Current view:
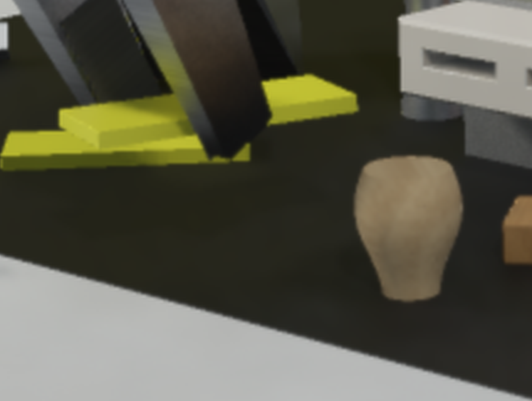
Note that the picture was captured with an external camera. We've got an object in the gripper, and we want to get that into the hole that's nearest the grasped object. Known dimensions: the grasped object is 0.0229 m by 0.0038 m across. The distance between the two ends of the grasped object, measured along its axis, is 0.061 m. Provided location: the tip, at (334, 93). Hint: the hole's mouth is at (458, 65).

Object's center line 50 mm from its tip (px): (128, 122)
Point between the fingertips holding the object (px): (186, 128)
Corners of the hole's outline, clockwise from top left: (422, 49), (494, 63), (495, 80), (422, 67)
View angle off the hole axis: 44°
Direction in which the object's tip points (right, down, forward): [0.85, -0.17, 0.50]
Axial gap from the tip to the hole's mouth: 42 mm
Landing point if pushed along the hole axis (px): (457, 59)

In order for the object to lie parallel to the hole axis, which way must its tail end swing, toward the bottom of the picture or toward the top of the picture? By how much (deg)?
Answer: Down, 6°

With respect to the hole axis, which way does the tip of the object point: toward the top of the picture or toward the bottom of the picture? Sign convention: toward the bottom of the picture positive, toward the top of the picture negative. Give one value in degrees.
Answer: 6

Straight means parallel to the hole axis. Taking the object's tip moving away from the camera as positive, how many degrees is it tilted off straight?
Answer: -17°
